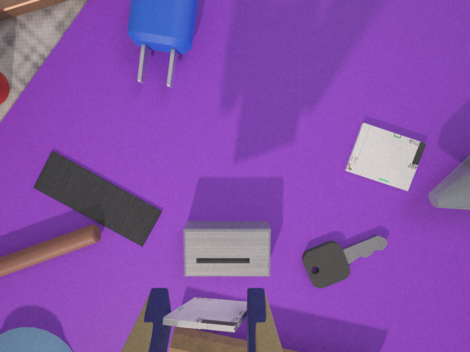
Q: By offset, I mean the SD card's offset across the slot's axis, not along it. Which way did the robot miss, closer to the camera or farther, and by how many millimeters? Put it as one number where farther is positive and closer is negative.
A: +9.1 mm

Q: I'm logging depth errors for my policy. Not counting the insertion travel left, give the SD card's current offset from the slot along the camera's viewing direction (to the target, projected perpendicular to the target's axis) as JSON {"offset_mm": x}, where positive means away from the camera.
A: {"offset_mm": 9.1}

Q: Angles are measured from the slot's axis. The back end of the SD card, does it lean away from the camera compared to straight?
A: No

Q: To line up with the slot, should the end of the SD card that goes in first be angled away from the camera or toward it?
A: toward

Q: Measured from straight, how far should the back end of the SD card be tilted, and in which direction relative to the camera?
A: 14°, away from the camera

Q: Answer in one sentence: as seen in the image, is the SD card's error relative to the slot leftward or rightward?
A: Its error is rightward.

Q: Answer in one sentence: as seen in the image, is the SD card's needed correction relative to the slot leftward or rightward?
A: Its needed correction is leftward.

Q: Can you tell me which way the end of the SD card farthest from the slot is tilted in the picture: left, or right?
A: Left

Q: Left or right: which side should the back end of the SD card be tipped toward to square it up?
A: Right

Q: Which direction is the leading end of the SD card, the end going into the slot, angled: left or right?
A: right
